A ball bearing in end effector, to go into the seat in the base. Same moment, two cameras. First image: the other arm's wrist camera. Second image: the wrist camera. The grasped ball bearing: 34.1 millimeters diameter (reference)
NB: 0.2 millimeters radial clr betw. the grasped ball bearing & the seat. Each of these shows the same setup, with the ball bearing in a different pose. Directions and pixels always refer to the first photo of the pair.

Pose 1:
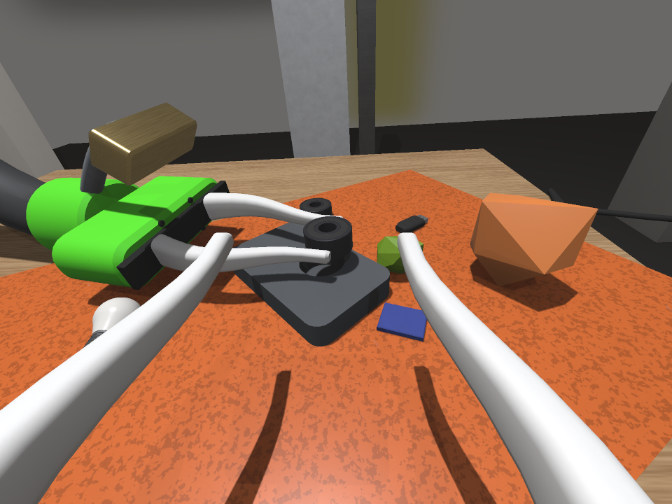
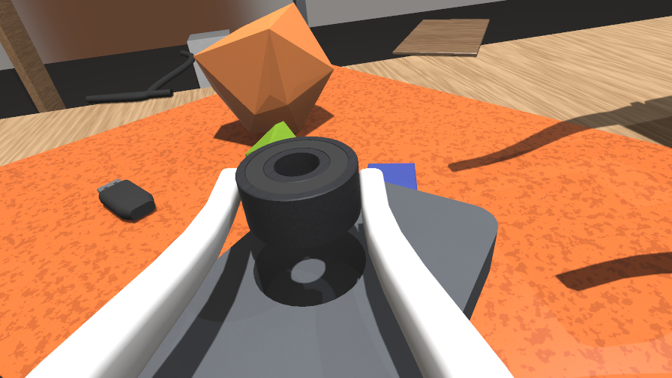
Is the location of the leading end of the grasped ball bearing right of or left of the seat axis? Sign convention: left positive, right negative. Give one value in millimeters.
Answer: -6.6

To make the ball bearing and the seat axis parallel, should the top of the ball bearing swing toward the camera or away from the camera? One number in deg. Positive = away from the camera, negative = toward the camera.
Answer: 0
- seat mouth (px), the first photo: (321, 261)
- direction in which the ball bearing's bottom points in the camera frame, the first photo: [0.06, 0.83, 0.56]
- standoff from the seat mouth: 14.5 mm

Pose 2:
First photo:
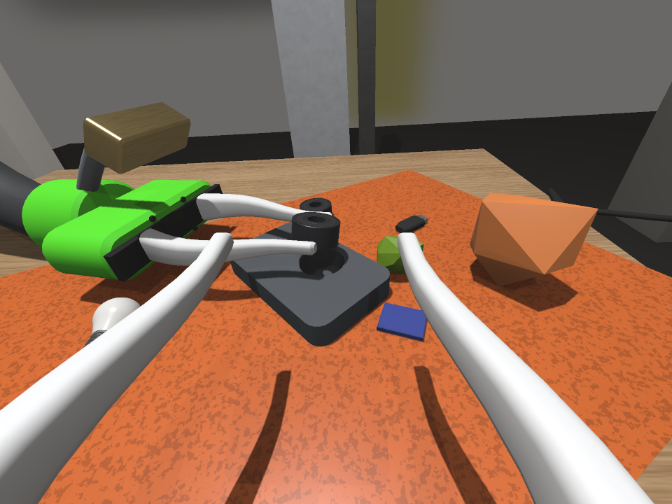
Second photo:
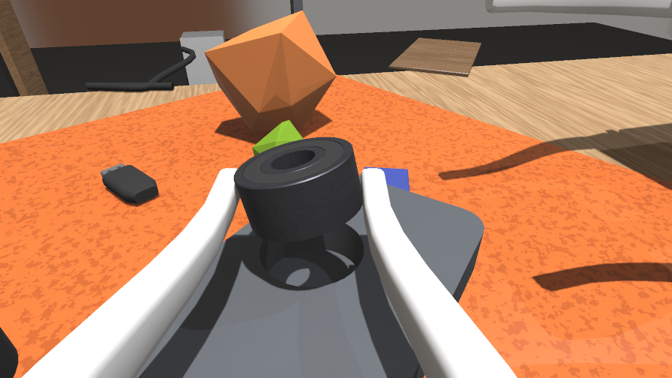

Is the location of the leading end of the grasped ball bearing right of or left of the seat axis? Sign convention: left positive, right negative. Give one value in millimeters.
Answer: 3.2

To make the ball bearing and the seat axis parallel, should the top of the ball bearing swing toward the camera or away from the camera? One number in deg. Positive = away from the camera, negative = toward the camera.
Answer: -9
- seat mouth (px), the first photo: (321, 261)
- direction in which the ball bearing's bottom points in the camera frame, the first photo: [-0.11, 0.91, 0.40]
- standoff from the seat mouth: 18.7 mm

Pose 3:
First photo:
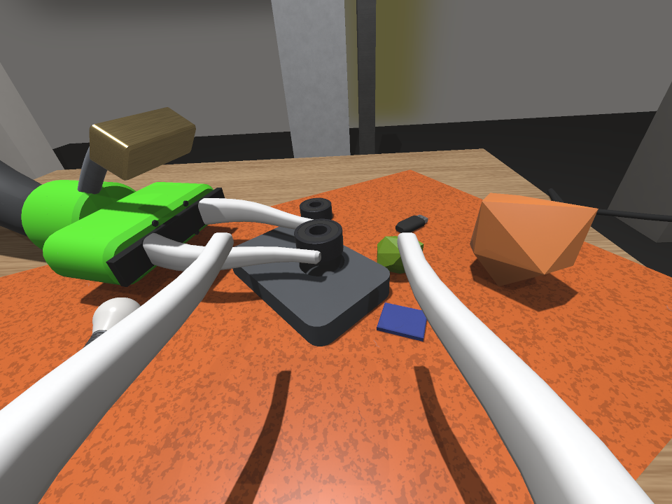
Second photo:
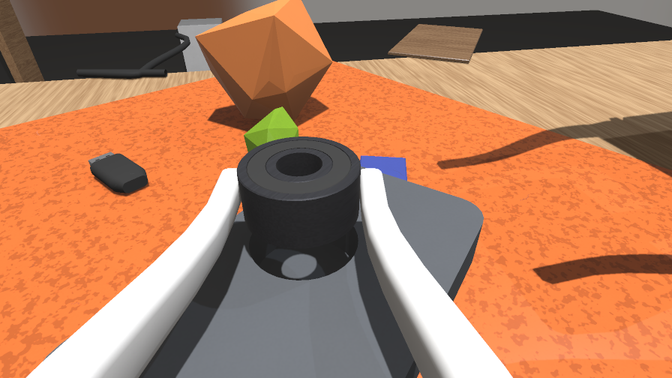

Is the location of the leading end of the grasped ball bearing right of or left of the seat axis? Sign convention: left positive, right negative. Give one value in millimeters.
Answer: 0.0

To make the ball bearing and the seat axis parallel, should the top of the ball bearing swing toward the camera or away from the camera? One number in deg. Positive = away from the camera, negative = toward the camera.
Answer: 0
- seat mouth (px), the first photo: (321, 261)
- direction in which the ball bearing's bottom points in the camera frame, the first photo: [0.06, 0.83, 0.56]
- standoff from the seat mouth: 11.9 mm

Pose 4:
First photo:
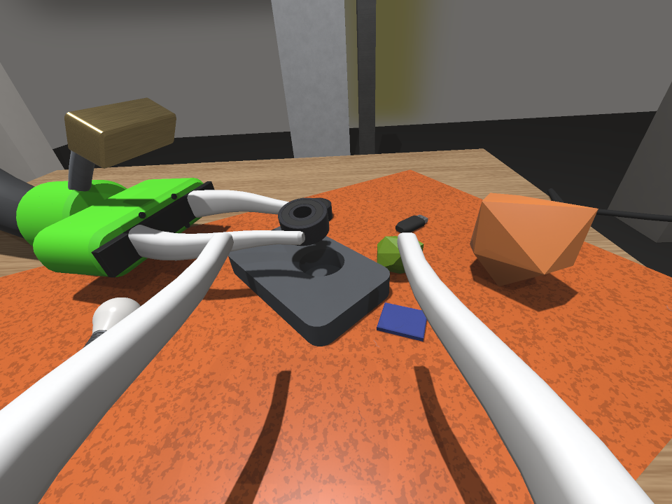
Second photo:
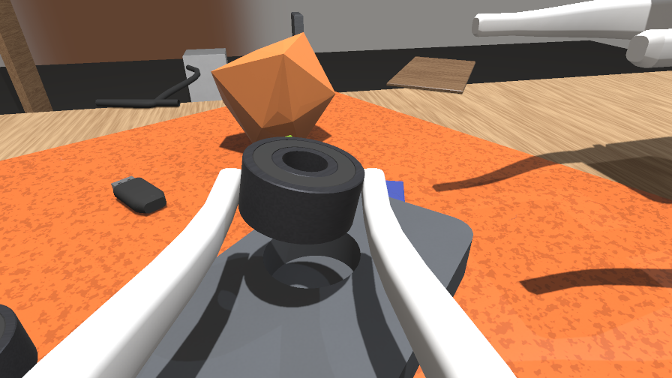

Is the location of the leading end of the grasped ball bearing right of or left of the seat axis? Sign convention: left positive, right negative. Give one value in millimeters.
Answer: 8.5

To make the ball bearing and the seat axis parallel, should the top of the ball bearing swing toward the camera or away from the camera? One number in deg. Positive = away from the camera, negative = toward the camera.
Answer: 11
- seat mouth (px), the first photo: (321, 261)
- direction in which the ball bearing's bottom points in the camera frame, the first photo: [0.07, 0.71, 0.71]
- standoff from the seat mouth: 25.7 mm
